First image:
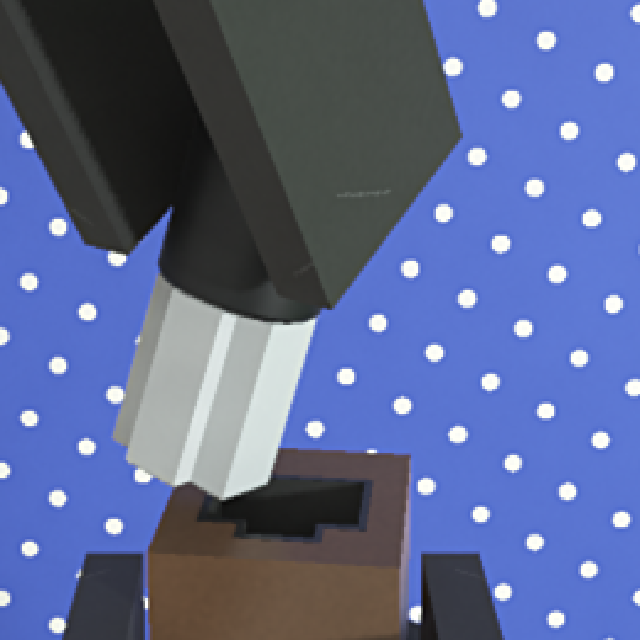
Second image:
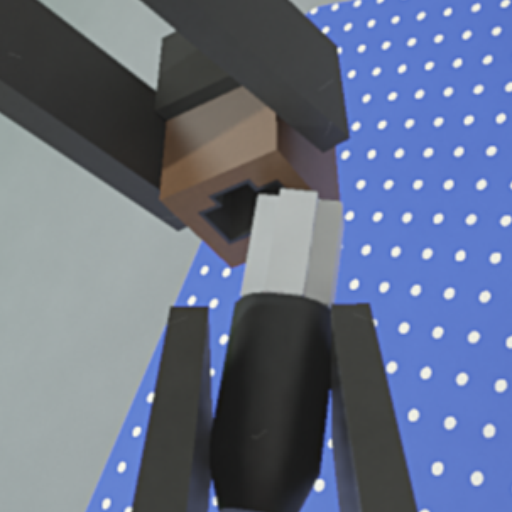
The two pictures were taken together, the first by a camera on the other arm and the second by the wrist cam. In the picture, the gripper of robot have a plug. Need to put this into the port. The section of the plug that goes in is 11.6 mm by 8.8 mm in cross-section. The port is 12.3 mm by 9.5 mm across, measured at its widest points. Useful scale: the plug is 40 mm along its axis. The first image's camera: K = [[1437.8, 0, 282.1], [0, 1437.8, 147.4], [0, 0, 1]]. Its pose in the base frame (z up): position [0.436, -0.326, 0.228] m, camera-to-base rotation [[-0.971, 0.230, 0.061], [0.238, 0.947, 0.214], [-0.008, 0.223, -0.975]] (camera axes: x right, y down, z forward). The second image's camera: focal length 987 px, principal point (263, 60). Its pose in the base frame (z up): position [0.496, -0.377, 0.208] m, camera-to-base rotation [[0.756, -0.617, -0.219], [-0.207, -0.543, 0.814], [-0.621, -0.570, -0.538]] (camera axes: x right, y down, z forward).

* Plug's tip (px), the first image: (188, 463)
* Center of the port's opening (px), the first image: (287, 500)
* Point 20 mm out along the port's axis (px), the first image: (285, 269)
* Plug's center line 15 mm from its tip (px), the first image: (237, 293)
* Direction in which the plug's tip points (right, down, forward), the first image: [-0.27, 0.95, 0.16]
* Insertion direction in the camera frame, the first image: [0.01, 0.97, 0.25]
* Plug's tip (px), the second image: (302, 208)
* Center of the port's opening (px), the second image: (252, 212)
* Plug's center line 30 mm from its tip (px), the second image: (269, 426)
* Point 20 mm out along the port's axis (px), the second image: (253, 332)
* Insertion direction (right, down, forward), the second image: [-0.01, -0.66, 0.76]
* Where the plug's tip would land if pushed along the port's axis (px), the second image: (301, 192)
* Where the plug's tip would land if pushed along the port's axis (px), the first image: (189, 494)

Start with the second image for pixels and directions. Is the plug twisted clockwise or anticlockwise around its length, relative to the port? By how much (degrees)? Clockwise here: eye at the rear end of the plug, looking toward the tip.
Clockwise, 27 degrees

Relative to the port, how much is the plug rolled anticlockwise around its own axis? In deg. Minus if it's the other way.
-27

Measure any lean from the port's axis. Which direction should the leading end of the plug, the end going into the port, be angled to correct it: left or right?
left

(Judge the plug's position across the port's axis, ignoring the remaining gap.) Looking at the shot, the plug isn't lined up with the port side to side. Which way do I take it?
Left

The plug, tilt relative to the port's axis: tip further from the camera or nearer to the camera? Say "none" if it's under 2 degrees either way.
Nearer

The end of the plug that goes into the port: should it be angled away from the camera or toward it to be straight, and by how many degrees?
Away from the camera, 14°

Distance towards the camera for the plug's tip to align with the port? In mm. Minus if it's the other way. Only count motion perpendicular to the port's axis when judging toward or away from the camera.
-4.1

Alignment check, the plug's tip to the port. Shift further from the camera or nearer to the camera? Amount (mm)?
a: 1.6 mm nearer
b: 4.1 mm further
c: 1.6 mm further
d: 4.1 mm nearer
b
